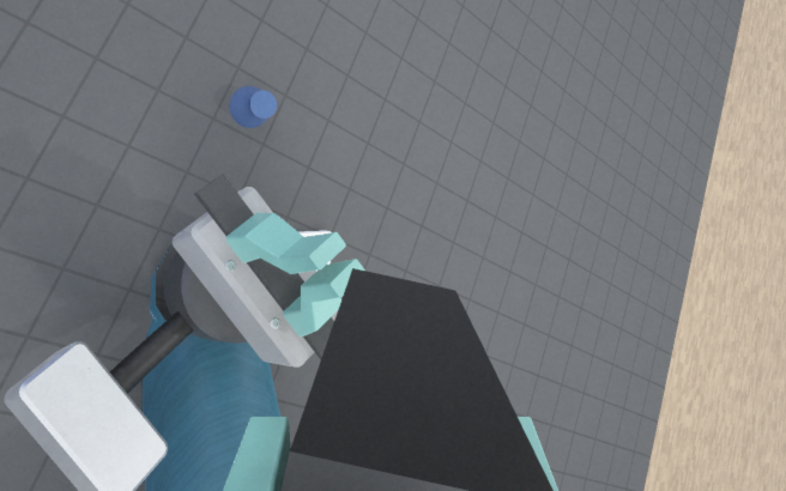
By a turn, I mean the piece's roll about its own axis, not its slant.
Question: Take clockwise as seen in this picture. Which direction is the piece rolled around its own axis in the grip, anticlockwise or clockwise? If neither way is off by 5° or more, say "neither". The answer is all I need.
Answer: clockwise

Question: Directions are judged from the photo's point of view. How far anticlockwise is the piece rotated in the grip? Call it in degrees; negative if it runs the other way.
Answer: -12

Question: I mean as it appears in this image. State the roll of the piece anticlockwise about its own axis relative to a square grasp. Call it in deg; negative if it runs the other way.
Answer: -12
